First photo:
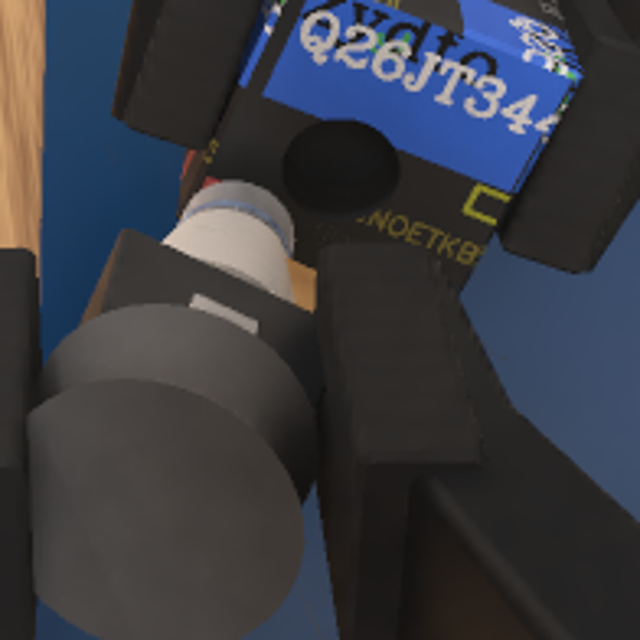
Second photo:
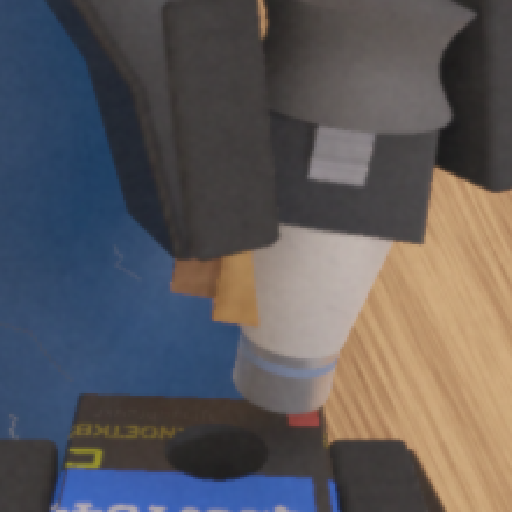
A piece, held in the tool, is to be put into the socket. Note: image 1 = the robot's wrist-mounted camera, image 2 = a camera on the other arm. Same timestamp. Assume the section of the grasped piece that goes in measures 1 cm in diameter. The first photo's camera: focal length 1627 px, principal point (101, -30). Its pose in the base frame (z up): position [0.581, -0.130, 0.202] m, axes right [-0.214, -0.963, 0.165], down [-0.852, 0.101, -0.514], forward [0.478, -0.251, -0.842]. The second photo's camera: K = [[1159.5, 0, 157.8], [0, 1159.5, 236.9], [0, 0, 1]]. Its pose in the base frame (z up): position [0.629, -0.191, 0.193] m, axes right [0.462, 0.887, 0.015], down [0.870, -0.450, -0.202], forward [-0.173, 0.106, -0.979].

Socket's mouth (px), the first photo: (340, 170)
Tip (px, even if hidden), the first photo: (237, 231)
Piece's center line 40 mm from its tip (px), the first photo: (150, 506)
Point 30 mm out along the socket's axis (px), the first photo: (350, 379)
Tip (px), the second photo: (280, 387)
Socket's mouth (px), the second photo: (216, 451)
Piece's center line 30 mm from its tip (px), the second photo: (337, 112)
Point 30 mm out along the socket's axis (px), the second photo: (224, 160)
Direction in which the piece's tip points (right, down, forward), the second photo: [-0.13, 0.90, 0.42]
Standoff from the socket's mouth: 3.0 mm
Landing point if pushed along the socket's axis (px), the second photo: (279, 412)
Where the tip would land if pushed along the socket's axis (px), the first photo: (239, 213)
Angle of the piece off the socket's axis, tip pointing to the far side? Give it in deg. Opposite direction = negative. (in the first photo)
5
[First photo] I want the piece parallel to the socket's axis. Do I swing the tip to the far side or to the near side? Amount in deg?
Near side, 5°
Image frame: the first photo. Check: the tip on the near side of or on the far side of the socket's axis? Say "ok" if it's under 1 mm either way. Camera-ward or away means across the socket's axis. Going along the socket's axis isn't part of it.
Far side
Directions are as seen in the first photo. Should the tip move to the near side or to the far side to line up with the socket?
Near side
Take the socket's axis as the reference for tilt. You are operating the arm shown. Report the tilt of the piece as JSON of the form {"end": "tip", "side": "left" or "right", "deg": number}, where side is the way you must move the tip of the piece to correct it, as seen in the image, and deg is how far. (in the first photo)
{"end": "tip", "side": "left", "deg": 6}
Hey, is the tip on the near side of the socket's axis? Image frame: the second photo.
No
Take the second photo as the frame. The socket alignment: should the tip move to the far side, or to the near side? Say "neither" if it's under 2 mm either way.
Near side
